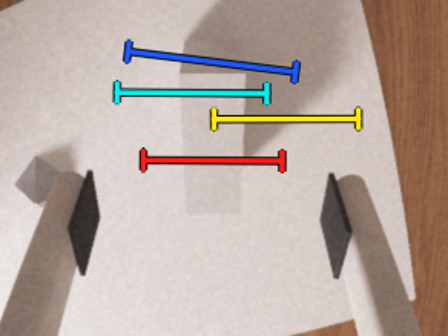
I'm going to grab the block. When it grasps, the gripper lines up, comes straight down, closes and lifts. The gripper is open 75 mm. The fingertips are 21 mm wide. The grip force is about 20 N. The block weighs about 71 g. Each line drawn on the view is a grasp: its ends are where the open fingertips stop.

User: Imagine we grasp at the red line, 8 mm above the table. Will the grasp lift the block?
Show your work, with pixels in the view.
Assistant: Open fingertips: (143, 160) and (282, 161)
Way in: clear.
The fingers overlap it by 28 mm from their tips.
Width at the pads: 27 mm
Once gripped, the pads press on it head-on.
Weight: about 71 g
Center of mass: (212, 129), 27 mm horizontally from the middle of where it's gripped
The pads can hold that.
Answer: Yes
